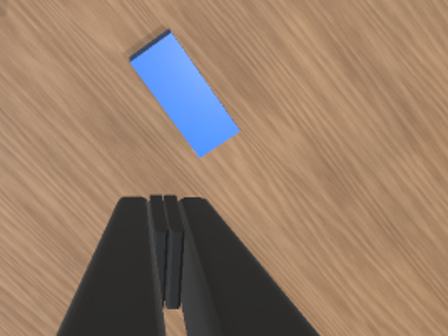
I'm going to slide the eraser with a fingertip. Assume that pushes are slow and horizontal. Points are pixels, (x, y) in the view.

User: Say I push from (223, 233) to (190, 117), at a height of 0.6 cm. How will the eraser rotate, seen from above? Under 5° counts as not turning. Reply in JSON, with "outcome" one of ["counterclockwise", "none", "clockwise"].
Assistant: {"outcome": "none"}

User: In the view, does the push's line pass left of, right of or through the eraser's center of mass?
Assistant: Through it

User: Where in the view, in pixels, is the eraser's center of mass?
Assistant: (184, 94)

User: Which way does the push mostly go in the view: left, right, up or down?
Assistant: up
